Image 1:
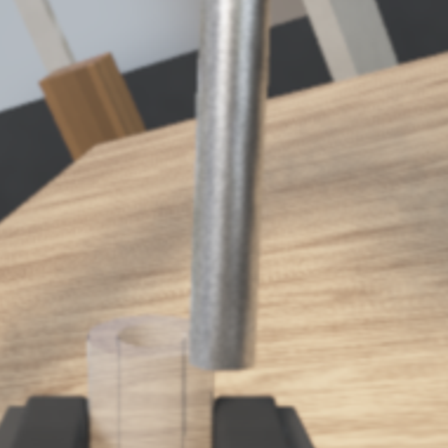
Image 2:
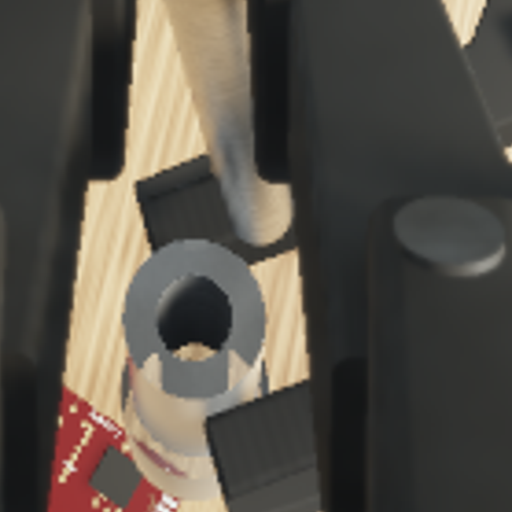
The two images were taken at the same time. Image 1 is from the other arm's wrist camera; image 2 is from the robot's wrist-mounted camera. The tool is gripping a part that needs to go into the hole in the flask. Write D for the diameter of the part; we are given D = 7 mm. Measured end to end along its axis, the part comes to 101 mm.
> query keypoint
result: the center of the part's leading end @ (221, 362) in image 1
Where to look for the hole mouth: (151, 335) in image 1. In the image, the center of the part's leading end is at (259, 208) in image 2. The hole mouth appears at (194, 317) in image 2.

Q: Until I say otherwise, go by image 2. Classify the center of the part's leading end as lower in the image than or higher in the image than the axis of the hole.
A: higher
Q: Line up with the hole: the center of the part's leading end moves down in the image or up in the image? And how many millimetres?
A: down, 10.0 mm
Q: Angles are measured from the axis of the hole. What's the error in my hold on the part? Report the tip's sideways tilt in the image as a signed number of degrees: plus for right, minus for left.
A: 6°
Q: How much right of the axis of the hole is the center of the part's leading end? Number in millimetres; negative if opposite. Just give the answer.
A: 6.9
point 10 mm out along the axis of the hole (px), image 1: (151, 250)
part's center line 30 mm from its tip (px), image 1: (232, 72)
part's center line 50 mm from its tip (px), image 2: (215, 23)
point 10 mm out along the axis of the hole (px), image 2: (193, 291)
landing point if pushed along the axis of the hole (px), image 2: (258, 209)
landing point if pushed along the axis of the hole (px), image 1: (221, 366)
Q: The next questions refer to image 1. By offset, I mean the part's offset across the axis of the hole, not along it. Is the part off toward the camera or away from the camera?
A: toward the camera
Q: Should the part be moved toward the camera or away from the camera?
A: away from the camera
